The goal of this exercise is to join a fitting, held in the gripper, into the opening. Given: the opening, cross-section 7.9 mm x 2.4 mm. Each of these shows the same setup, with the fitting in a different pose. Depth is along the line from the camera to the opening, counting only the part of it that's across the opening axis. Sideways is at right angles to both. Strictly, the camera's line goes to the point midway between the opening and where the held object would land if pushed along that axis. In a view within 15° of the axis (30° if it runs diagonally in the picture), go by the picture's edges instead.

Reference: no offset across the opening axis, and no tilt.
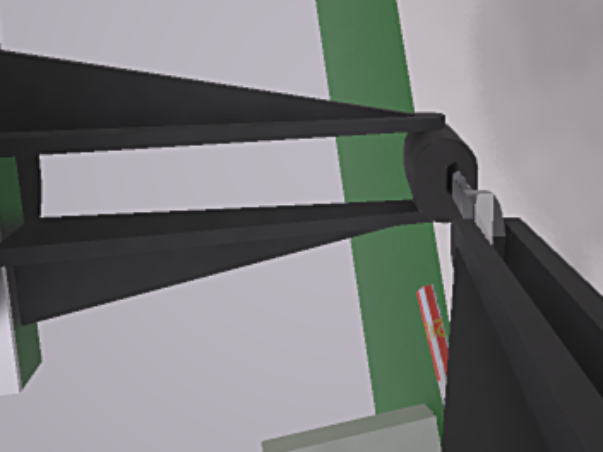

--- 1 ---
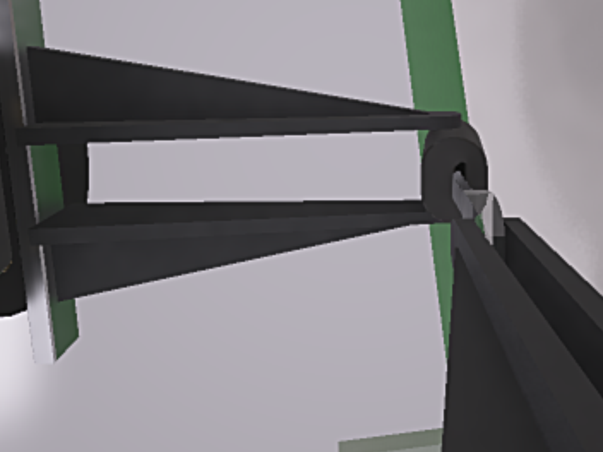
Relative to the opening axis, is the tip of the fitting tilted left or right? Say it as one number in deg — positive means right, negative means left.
-9

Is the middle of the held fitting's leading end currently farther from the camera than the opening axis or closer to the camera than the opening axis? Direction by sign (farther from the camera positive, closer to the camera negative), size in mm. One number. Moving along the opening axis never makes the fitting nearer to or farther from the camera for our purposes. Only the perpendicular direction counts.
0.9

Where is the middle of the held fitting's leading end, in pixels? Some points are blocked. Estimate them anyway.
(455, 185)

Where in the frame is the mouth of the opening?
(460, 179)
